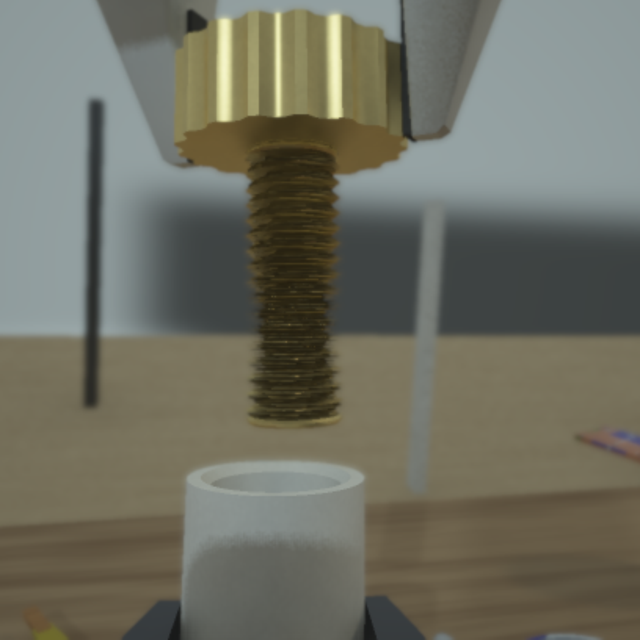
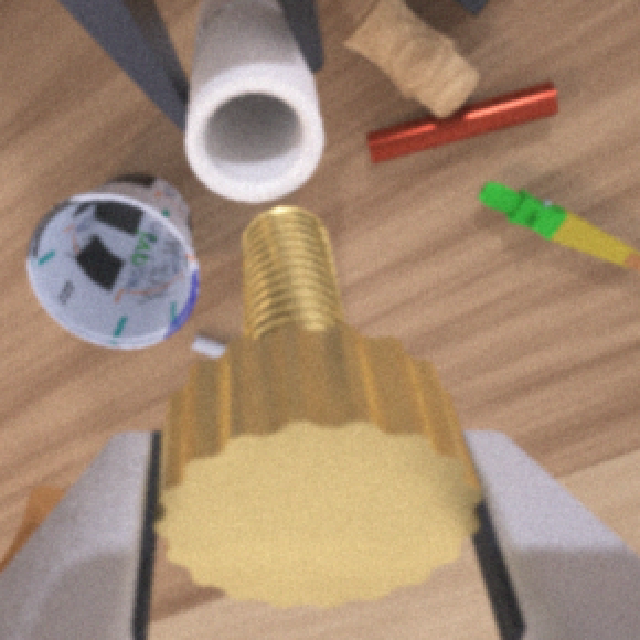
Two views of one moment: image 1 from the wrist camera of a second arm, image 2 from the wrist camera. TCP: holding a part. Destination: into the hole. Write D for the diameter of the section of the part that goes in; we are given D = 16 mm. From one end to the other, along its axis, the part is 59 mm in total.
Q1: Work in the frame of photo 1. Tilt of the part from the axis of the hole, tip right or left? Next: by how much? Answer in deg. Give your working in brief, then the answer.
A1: Tip at (294, 422)
50 mm back along its center line: (292, 119)
If it were straight, that would be at (300, 122)
The difference has a component of 8.0 px left
At about 5.92 px/mm, that's 8.0 / 5.92 = 1.4 mm
Its back end leans asin(1.4 / 50) = 2° that way, so its tip points right
So: right, 2°
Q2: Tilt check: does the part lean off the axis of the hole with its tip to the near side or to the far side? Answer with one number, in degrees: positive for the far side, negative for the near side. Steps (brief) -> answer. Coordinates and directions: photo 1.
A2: Tip at (294, 422)
50 mm back along its center line: (292, 119)
If it were straight, that would be at (300, 122)
The difference has a component of 3.2 px to the near side
At about 2.1 px/mm, that's 3.2 / 2.1 = 1.5 mm
Its back end leans asin(1.5 / 50) = 2° that way, so its tip points to the far side
So: 2
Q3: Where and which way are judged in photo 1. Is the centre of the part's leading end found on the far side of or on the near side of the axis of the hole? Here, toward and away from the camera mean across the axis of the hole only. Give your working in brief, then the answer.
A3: Photo 1: tip at (294, 422), hole at (276, 475)
Photo 2: tip at (284, 242), hole at (254, 143)
Let g be the gap along the axis, d the offset away from photo 1's camera, and s the offset to the right in photo 1
s ≈ 2.5 mm
In photo 1 it looks 8.1 mm out along the axis: 0.98 g + 0.19 d = 8.1
In photo 2 it looks 17.4 mm out along the axis: 0.49 g + 0.8 d + 0.34 s = 17.4
Solving: g = 4.8 mm, d = 17.7 mm
So: far side
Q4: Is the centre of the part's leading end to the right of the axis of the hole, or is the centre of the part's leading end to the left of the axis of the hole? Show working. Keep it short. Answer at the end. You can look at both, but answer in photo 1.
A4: Tip at (294, 422), hole at (276, 475)
Gap along the axis ≈ 4.8 mm
Pushed straight in, it lands at (294, 452)
Its miss has a component of 17.1 px right
Scale that way ≈ 6.91 px/mm
Offset = 17.1 / 6.91 = 2.5 mm
So: right
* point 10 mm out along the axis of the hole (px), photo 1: (278, 397)
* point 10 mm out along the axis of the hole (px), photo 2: (255, 175)
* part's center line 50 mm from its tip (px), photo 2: (309, 464)
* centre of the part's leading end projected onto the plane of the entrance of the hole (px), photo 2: (283, 226)
